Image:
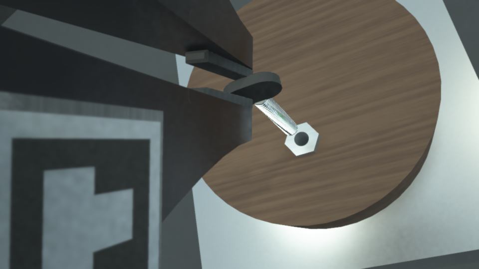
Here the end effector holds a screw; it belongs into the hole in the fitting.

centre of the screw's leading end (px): x=291, y=129
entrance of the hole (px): x=301, y=138
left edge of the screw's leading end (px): x=284, y=130
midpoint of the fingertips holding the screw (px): x=244, y=89
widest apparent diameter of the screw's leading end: 14 px
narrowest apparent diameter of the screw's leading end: 13 px
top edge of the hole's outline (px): x=301, y=131
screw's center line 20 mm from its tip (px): x=267, y=105
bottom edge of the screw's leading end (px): x=291, y=135
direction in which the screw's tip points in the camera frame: [0.40, 0.26, 0.88]
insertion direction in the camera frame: [0.40, 0.26, 0.88]
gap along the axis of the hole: 11 mm
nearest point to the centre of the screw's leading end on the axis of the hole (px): x=291, y=128
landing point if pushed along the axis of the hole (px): x=301, y=139
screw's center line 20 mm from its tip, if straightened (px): x=267, y=105
